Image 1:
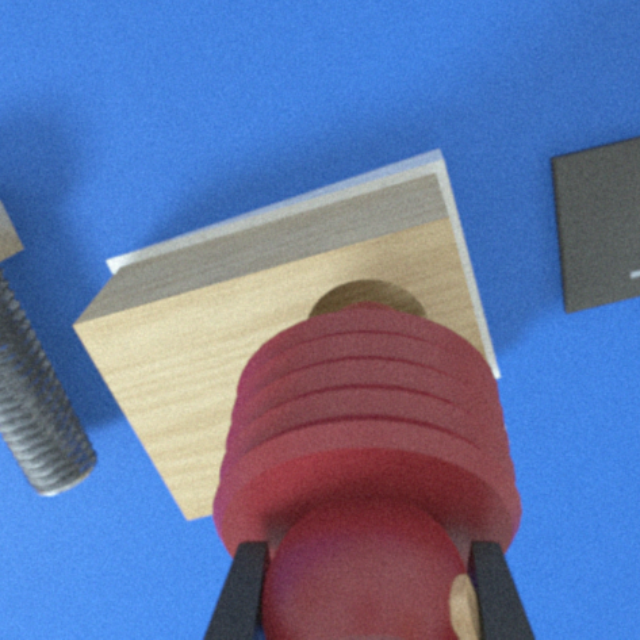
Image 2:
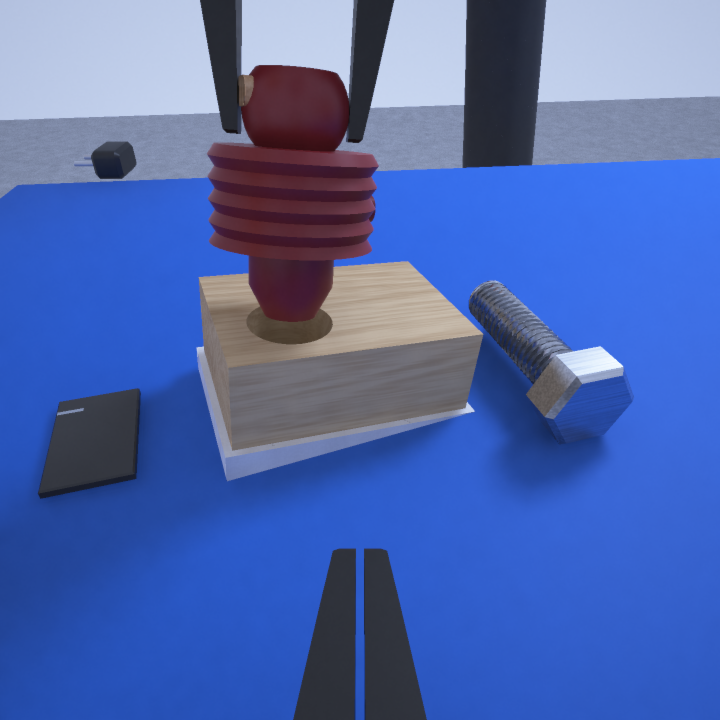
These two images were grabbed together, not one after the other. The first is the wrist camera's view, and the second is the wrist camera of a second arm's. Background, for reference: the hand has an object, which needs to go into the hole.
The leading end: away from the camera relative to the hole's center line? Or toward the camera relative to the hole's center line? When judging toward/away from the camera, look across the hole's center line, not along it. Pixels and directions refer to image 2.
toward
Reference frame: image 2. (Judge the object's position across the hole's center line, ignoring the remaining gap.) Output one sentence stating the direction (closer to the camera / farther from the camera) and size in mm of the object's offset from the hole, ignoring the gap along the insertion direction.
The object is 4.8 mm closer to the camera.
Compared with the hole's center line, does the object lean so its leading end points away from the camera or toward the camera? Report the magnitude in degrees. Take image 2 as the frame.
toward, 12°
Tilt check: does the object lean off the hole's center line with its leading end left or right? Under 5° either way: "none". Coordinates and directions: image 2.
none
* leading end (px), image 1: (367, 331)
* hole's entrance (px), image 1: (368, 336)
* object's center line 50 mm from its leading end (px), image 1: (367, 525)
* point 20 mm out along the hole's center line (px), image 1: (367, 384)
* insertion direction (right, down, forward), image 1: [0.00, -0.47, 0.88]
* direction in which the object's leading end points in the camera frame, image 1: [0.00, -0.64, 0.77]
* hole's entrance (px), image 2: (289, 321)
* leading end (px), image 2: (289, 313)
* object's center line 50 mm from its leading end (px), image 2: (294, 158)
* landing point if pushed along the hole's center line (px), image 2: (289, 328)
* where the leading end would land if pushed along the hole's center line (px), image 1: (367, 319)
